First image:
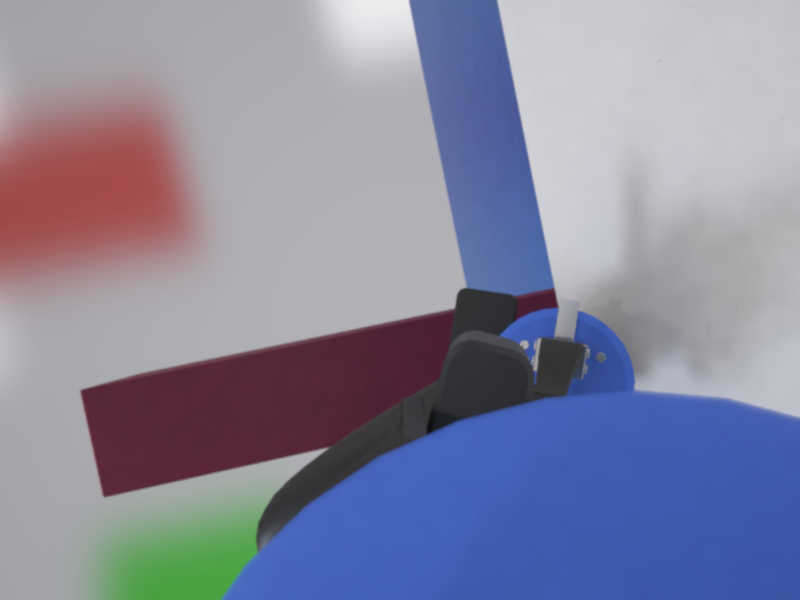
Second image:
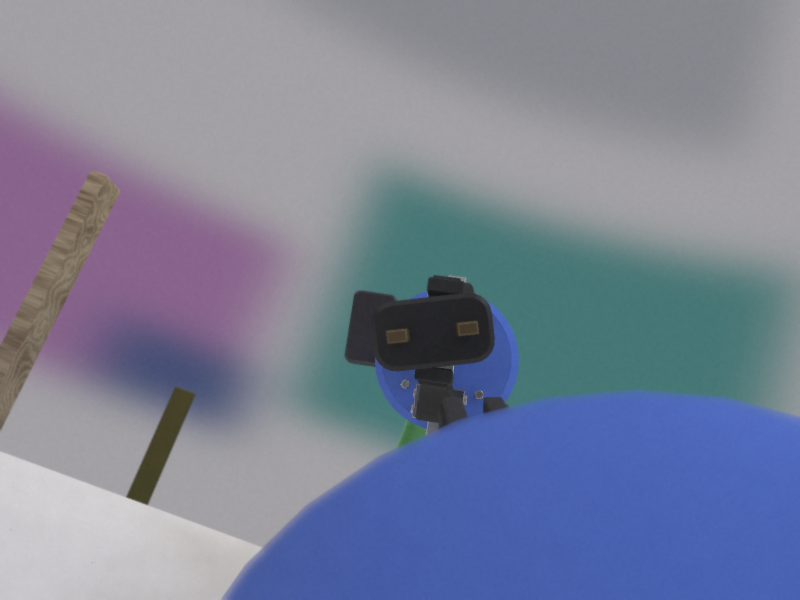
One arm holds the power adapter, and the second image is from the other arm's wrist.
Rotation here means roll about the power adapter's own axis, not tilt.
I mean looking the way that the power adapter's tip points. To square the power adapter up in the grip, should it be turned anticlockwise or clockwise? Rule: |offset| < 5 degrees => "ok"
anticlockwise
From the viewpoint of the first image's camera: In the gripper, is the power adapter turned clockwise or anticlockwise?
clockwise
